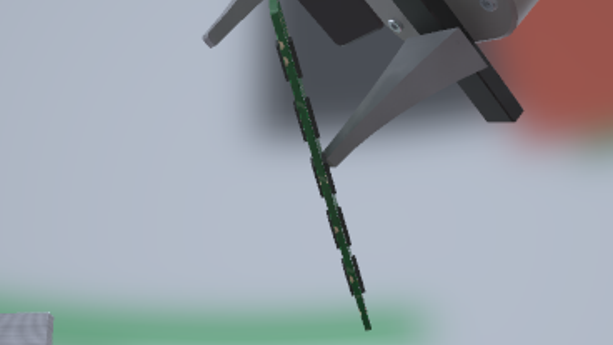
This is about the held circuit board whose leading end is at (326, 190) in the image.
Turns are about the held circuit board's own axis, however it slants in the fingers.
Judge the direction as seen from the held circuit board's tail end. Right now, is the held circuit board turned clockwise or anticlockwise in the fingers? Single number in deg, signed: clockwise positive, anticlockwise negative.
-25
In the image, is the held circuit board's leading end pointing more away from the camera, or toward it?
toward
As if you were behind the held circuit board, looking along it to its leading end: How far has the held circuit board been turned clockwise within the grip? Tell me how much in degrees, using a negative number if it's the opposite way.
-25
